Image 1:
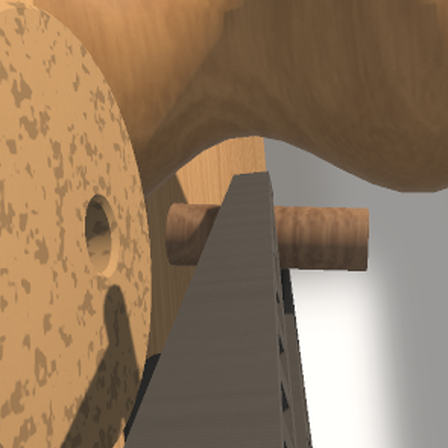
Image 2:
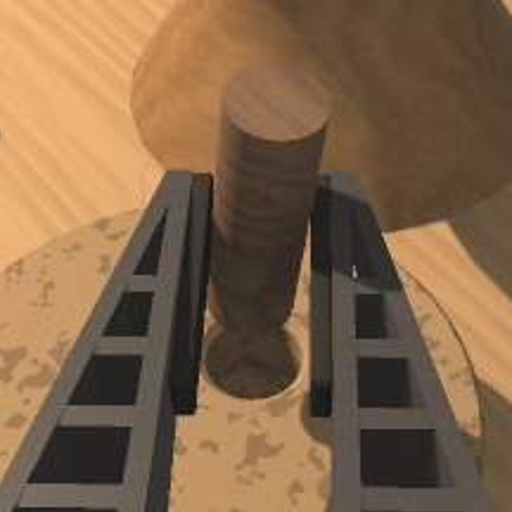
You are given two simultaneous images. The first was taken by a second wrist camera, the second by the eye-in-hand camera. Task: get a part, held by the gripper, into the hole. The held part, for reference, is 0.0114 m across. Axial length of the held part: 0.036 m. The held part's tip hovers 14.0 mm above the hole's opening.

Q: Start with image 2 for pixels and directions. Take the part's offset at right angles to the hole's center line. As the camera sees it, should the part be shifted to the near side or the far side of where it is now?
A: the far side
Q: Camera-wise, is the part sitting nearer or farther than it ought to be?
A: nearer
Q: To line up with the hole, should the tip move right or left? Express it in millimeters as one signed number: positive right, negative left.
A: 0.1
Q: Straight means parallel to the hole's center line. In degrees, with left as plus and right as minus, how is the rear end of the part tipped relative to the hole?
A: -6°
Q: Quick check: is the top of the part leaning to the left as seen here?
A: No.
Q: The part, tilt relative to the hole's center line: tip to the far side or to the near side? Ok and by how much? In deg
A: far side, 4°
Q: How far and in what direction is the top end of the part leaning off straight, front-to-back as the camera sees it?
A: 4° toward the camera
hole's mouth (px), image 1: [102, 236]
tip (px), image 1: [173, 234]
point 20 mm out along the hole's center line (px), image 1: [205, 225]
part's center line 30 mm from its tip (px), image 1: [335, 238]
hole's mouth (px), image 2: [253, 354]
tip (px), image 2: [250, 299]
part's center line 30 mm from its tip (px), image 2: [271, 138]
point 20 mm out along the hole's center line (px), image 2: [249, 260]
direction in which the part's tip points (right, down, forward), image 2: [-0.12, 0.64, 0.76]
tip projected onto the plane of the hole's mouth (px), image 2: [253, 362]
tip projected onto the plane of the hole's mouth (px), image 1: [101, 241]
